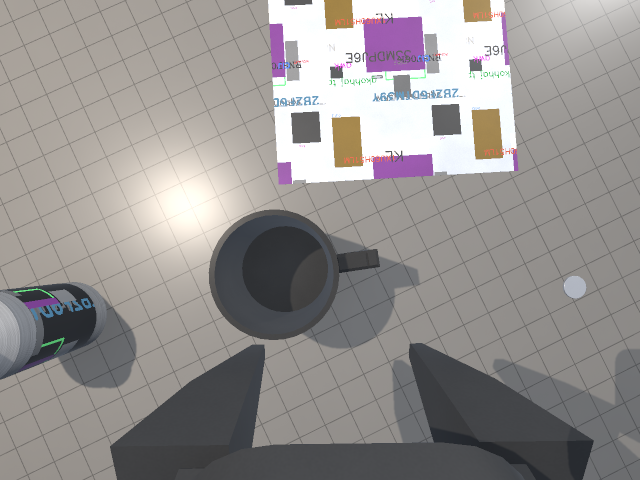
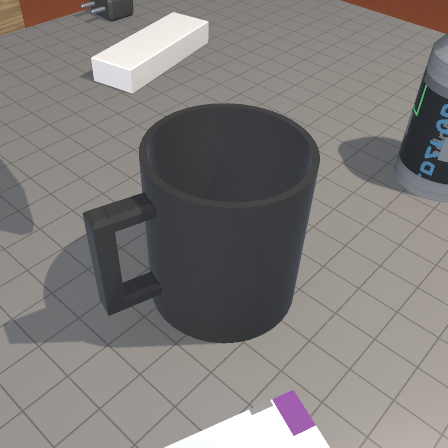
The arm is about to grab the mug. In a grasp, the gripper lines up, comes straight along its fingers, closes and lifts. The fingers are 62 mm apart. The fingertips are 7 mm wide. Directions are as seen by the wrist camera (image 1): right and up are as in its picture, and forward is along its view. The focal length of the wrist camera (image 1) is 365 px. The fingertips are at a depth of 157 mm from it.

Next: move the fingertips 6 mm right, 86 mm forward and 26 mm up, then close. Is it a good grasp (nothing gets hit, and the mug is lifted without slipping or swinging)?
Yes
